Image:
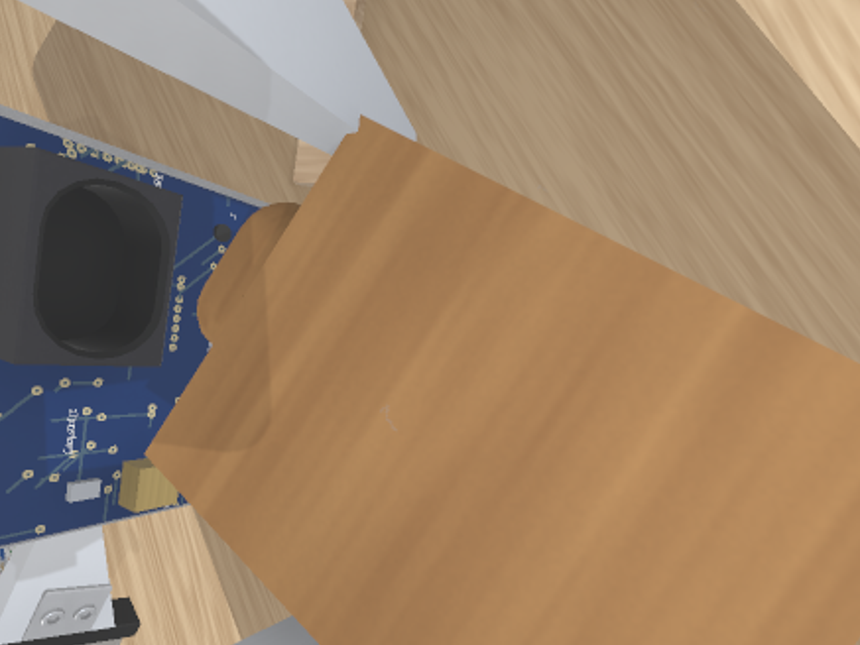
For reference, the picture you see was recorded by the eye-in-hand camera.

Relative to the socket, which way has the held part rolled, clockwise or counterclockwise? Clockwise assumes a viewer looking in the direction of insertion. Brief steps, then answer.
Across its tip, its midline runs from (218, 338) to (300, 209)
Matched to the socket, that would run from (231, 341) to (288, 203)
So it's rolled about 12° clockwise
Answer: clockwise
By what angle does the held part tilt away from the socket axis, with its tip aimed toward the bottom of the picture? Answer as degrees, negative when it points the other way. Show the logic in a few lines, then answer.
Tip at (258, 274)
50 mm back along its center line: (526, 473)
If it were straight, that would be at (580, 329)
The difference has a component of 152.9 px toward the bottom of the picture
At about 8.94 px/mm, that's 152.9 / 8.94 = 17.1 mm
Its tail end leans asin(17.1 / 50) = 20° that way, so its tip points toward the top of the picture
Answer: -20
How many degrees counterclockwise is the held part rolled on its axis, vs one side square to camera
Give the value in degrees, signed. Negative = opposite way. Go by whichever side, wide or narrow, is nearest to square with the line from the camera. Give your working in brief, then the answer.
Across its tip, its midline runs from (218, 338) to (300, 209)
Square to the camera, that would run from (210, 335) to (306, 215)
So it's rolled about 8° counterclockwise
Answer: 8
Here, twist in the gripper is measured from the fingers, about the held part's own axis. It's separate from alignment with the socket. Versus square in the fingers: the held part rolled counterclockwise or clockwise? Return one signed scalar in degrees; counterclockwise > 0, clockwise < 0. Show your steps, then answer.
Across its tip, its midline runs from (218, 338) to (300, 209)
Square in the fingers, that would run from (231, 341) to (288, 203)
So it's rolled about 12° clockwise
Answer: -12
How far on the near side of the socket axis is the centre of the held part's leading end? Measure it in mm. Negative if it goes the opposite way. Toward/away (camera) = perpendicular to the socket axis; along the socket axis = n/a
-4.3
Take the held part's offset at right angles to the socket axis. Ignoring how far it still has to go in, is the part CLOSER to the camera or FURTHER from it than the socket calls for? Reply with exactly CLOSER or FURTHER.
FURTHER
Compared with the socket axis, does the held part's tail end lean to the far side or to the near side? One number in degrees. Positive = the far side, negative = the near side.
1
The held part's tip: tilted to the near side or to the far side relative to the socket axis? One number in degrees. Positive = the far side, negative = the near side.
-1
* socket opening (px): (108, 271)
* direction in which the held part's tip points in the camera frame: [-0.77, -0.53, 0.37]
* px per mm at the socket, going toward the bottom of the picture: 6.0
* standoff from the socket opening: 30.8 mm
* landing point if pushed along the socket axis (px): (136, 253)
